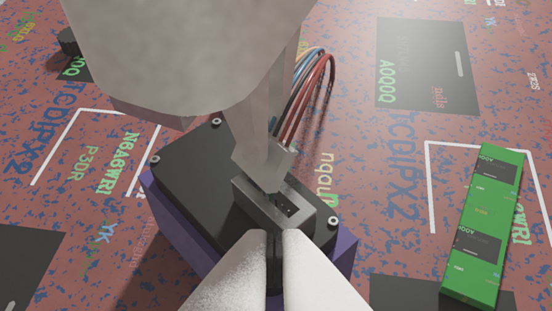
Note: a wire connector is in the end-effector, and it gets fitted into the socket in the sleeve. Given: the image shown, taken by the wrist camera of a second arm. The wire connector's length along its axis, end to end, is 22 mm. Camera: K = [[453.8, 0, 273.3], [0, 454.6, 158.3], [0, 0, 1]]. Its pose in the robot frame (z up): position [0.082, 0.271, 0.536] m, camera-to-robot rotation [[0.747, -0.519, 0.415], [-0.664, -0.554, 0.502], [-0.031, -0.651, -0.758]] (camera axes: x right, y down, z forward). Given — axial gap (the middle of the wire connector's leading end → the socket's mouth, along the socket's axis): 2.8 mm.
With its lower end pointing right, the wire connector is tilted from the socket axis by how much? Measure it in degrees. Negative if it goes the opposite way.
-25.9
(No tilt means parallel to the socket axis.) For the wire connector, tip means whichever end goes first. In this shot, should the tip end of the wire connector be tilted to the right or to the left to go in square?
It should be tilted to the right.
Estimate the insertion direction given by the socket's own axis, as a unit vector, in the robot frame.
[0.00, 0.00, -1.00]
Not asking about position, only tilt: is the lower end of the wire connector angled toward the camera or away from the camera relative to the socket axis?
toward
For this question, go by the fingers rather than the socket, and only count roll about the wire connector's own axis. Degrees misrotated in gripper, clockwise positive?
+33.6°
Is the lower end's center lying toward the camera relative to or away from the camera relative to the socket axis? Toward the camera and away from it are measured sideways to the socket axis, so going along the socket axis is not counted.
away
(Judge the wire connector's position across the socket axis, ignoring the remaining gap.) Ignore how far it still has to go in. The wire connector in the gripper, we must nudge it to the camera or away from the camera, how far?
To the camera, 9.5 mm.
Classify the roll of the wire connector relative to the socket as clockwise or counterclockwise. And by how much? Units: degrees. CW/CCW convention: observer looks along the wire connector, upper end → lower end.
clockwise, 5.3°
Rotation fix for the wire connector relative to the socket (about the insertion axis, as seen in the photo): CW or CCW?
CCW
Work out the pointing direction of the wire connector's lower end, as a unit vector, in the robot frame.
[-0.56, -0.02, -0.83]
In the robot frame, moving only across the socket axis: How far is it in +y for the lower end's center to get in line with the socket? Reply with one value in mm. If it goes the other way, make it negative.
-12.4
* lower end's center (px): (253, 175)
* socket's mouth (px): (272, 194)
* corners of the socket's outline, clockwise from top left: (246, 179), (257, 171), (300, 209), (288, 218)
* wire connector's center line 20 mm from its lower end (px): (269, 137)
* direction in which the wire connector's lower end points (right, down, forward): [-0.38, 0.84, 0.39]
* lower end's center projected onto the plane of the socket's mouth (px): (253, 179)
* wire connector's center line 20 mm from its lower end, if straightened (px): (250, 145)
